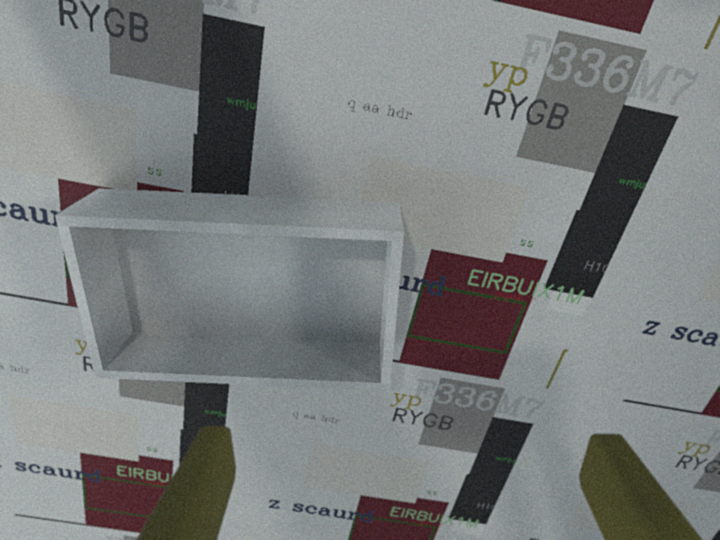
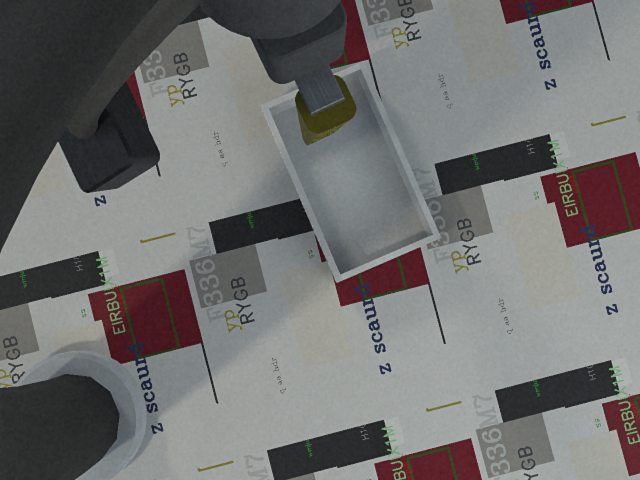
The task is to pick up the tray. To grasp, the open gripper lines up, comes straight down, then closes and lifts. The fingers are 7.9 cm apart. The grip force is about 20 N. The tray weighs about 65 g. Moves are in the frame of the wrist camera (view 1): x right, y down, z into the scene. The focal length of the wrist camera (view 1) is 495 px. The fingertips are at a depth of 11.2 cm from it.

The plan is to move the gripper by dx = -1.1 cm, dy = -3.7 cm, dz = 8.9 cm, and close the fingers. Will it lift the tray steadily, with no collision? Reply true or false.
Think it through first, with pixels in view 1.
Open fingertips: (263, 278) and (458, 281)
Their height above the table: 2.0 cm
Way in: clear.
The fingers overlap it by 1.2 cm from their tips.
Width at the pads: 0.3 cm
Once gripped, the pads press on it head-on.
Weight: about 65 g
Center of mass: (248, 285), 6.2 cm horizontally from the middle of where it's gripped
The pads can hold that.
Answer: true

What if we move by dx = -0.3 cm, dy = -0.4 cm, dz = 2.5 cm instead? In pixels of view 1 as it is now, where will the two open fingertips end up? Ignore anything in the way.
(246, 402) and (532, 407)

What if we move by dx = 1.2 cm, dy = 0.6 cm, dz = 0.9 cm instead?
(292, 463) and (618, 470)

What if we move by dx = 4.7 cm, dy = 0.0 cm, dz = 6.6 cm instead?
(410, 383) and (632, 387)
